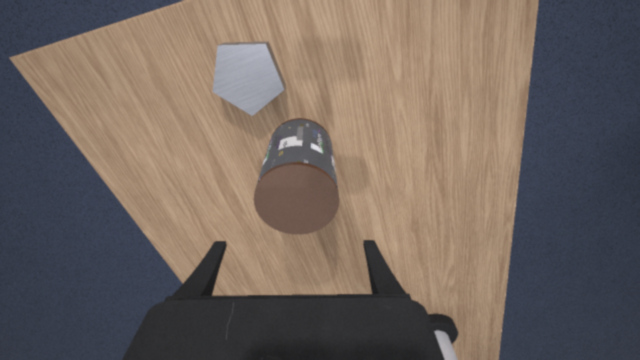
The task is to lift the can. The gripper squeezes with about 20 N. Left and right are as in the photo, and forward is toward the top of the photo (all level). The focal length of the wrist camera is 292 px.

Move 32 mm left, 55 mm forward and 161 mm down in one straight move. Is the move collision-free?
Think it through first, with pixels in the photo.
Path of the gripper's tip: [295, 242] to [267, 83]
Height above the table: 188 mm to 27 mm
Nothing is in the way.
Answer: Yes

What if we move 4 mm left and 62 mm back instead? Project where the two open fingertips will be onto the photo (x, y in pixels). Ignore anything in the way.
[236, 308] and [351, 307]

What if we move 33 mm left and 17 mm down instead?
[180, 225] and [308, 224]

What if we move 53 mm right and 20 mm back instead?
[317, 265] and [444, 264]

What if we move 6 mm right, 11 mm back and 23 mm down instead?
[246, 230] and [366, 230]
